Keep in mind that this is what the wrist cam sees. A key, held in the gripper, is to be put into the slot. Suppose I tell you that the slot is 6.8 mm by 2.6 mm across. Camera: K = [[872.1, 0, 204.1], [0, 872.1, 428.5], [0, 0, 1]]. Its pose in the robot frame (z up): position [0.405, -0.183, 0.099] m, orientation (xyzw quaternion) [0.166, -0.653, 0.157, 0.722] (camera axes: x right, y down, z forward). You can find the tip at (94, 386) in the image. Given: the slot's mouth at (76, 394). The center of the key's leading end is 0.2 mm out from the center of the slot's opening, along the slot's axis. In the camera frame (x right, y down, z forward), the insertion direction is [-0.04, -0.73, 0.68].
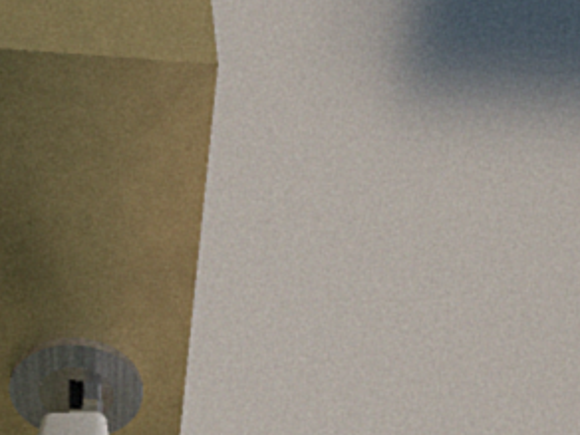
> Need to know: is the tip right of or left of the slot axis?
right
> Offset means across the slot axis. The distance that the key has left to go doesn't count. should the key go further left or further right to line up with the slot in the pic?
further left
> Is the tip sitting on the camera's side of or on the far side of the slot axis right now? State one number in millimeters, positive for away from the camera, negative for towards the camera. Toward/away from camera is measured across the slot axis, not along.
-2.3
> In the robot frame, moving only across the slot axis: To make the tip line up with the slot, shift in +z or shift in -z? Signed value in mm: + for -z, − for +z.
3.0
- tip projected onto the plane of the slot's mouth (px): (94, 386)
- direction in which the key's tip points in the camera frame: [-0.04, -0.72, 0.70]
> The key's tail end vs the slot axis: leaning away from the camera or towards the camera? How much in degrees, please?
towards, 1.2°
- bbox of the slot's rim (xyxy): [68, 379, 84, 409]
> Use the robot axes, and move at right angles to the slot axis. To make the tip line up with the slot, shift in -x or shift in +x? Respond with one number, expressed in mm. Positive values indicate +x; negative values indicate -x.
-2.0
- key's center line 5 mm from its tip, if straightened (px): (92, 408)
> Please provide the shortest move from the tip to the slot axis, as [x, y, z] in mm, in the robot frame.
[-2.0, 0.6, -3.0]
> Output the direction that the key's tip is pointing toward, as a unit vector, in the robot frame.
[-0.31, -0.95, 0.00]
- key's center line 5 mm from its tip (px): (92, 408)
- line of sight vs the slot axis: 45.0°
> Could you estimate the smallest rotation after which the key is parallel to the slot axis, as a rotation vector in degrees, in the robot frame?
[0, 0, 1]
